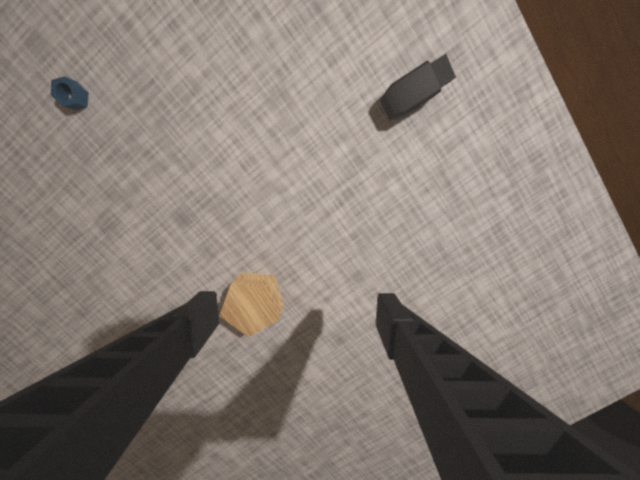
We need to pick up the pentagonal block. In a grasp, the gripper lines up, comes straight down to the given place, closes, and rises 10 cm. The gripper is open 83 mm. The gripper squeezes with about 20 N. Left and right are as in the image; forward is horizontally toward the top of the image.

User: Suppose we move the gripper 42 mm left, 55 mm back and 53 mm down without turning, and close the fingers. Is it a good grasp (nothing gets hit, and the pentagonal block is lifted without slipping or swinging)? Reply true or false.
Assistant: false

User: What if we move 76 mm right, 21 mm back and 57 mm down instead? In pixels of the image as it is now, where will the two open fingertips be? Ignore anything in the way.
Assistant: [349, 295] and [456, 296]

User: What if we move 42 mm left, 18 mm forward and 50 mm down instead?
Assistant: [185, 250] and [302, 251]

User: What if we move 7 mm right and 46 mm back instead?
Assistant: [238, 382] and [384, 383]

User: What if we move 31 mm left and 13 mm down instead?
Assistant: [173, 297] and [317, 298]

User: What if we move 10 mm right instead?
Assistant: [236, 308] and [394, 309]

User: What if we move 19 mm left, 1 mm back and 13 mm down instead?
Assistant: [194, 299] and [338, 300]
